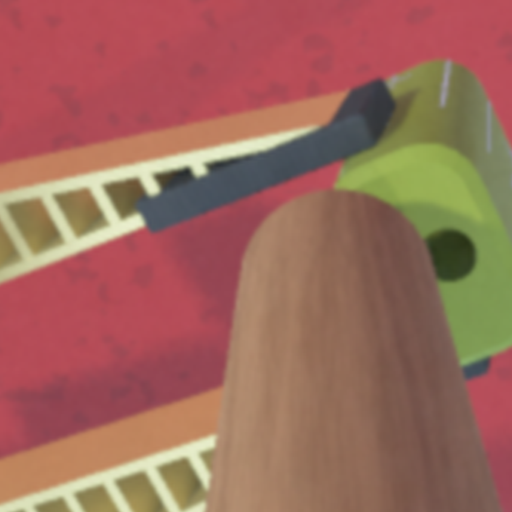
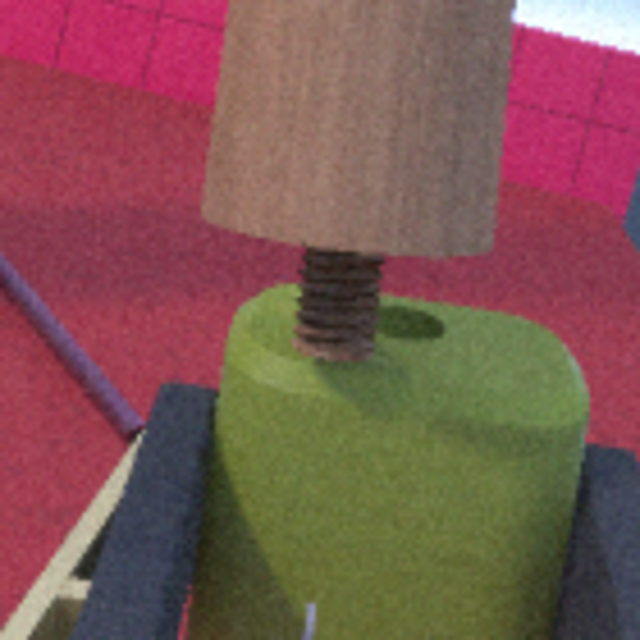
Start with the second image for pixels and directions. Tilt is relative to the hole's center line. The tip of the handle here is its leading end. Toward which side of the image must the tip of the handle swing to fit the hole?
Left
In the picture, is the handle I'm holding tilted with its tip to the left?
No
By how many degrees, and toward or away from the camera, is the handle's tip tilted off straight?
10 degrees, toward the camera.
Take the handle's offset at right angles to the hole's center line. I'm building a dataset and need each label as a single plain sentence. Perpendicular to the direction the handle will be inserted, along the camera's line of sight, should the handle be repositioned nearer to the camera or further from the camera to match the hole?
It should be repositioned further from the camera.
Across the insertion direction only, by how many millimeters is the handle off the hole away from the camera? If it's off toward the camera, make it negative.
-15.4 mm
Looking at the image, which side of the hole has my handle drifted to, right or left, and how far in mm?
Left, 6.5 mm
